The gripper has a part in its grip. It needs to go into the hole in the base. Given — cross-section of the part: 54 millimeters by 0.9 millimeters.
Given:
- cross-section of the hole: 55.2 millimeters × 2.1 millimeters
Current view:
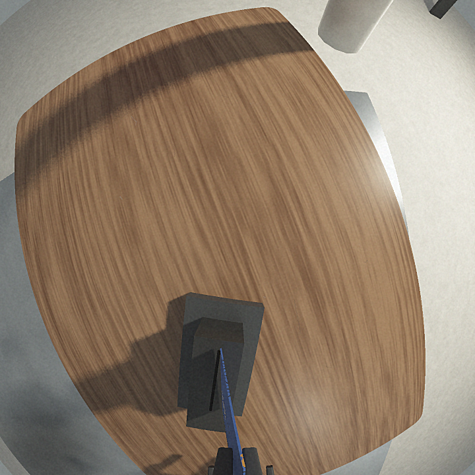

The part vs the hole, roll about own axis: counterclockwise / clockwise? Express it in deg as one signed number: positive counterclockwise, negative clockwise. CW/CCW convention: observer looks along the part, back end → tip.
8
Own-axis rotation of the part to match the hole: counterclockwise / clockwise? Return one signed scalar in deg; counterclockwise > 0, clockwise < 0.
-8
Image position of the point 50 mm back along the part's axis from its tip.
(230, 437)
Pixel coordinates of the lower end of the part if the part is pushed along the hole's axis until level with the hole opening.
(222, 379)
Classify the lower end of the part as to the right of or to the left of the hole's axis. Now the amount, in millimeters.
right, 4.8 mm
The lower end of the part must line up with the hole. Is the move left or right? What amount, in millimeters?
left, 4.8 mm
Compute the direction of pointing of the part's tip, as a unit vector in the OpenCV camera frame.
[-0.14, -0.01, 0.99]
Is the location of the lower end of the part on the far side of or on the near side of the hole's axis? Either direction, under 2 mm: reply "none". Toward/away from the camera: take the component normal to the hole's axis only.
near side
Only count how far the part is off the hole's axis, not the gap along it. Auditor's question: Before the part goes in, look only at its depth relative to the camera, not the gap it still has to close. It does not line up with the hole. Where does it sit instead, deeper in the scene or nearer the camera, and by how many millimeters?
Nearer the camera, 4.2 mm
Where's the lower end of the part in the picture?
(221, 381)
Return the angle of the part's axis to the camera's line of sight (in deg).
37°
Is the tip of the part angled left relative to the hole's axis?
yes
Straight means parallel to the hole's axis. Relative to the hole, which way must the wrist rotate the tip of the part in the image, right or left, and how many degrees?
Right, 8 degrees
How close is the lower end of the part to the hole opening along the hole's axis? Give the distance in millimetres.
2.6 mm
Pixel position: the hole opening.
(214, 383)
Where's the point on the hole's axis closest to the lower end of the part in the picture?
(214, 385)
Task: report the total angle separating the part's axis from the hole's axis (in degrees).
8°
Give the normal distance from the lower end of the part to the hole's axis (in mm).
6.4 mm
